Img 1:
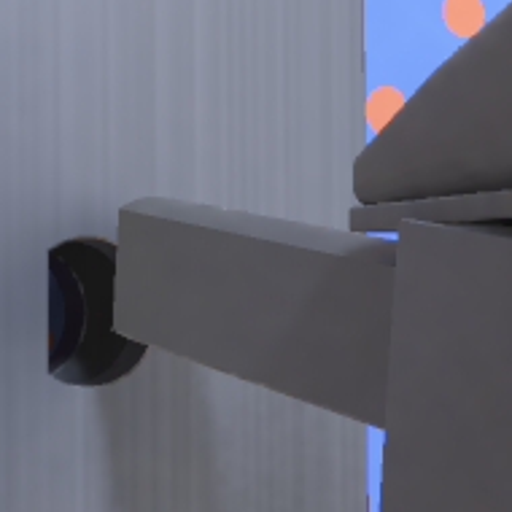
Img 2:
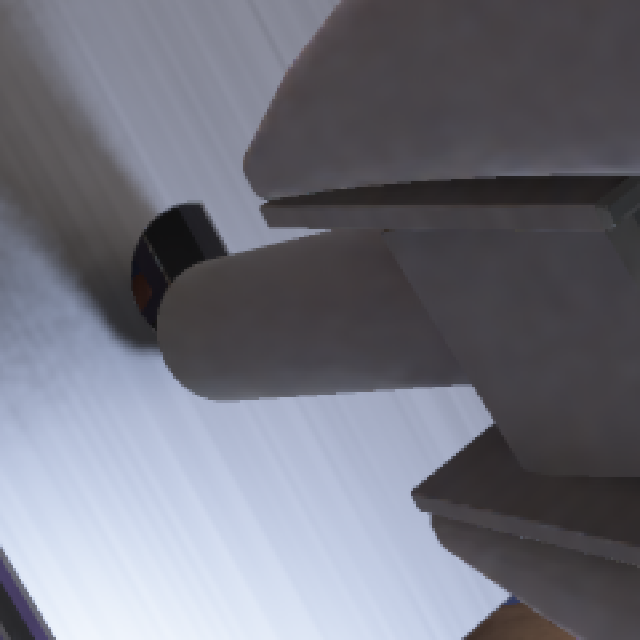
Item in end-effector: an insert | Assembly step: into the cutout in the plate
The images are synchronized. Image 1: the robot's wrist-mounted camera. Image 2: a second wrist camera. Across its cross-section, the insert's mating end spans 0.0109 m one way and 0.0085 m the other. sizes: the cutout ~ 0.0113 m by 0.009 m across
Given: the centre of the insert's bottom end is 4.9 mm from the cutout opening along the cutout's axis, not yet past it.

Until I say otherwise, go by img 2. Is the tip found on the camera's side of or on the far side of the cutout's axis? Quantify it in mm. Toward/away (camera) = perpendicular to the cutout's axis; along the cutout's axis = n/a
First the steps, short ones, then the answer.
Img 2: tip at x=218, y=330, cutout at x=196, y=274
Img 1: tip at x=149, y=268, cutout at x=89, y=312
Let g be the gap along the axis, d the offset away from img 2's camera, and s the offset downward in img 2
s ≈ 4.2 mm
In img 2 it looks 2.0 mm out along the axis: 0.46 g + 0.89 d - 0.03 s = 2.0
In img 1 it looks 4.5 mm out along the axis: 0.4 g - 0.73 d + 0.56 s = 4.5
Solving: g = 5.0 mm, d = -0.2 mm
Answer: 0.2 mm to the camera's side
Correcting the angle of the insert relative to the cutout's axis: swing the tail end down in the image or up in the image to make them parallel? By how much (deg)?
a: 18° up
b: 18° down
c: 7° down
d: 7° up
c
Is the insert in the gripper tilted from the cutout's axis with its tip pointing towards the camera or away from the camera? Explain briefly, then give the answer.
If it were straight, the insert would be seen about 29° from end-on
It's seen about 24° from end-on
Its tail end leans 29 - 24 = 5° towards the camera, so its tip points away from the camera
Answer: Away
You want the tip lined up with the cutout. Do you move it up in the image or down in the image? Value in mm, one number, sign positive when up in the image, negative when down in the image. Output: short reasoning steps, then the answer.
Tip at x=218, y=330, cutout at x=196, y=274
Gap along the axis ≈ 4.9 mm
Pushed straight in, it lands at x=189, y=327
Its miss has a component of 53.1 px down in the image
Scale that way ≈ 12.61 px/mm
Offset = 53.1 / 12.61 = 4.2 mm
Answer: 4.2
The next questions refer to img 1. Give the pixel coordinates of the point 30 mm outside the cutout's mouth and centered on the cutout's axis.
x=283, y=309
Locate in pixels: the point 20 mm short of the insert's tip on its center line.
x=280, y=303
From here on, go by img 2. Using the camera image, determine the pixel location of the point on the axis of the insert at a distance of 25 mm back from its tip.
x=375, y=305
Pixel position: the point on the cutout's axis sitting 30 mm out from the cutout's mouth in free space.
x=410, y=287
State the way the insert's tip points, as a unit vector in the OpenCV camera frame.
[-0.39, 0.15, 0.91]
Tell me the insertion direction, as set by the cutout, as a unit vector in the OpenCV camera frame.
[-0.46, 0.03, 0.89]
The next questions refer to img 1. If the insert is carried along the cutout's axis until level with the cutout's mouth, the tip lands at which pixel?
x=122, y=270
